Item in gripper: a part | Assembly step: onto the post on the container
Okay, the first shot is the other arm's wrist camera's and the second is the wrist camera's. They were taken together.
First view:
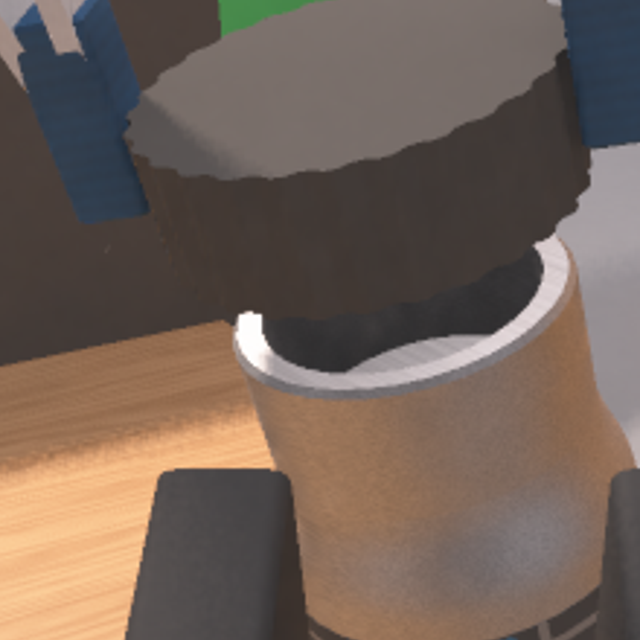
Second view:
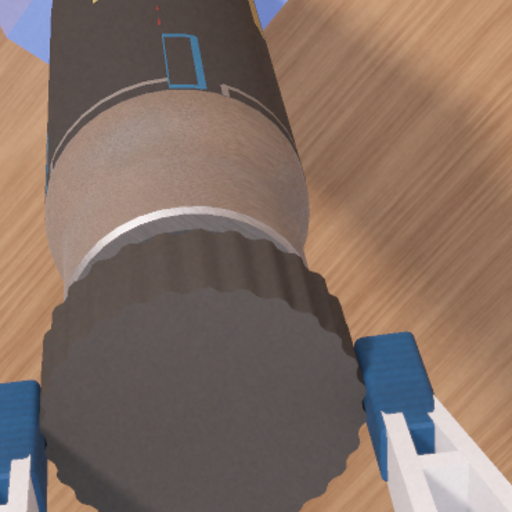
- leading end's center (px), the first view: (379,204)
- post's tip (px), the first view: (401,292)
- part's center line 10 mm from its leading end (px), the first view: (355,111)
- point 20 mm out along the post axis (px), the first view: (355,114)
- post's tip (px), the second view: (189,318)
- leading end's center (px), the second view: (194,360)
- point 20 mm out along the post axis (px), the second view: (199,401)
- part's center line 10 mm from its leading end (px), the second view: (200,404)
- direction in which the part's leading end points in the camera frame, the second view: [0.00, -0.61, 0.80]
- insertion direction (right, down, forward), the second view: [0.00, -0.61, 0.80]
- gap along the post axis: 10 mm
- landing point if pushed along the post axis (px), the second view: (189,318)
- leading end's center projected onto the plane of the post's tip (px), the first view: (401,292)
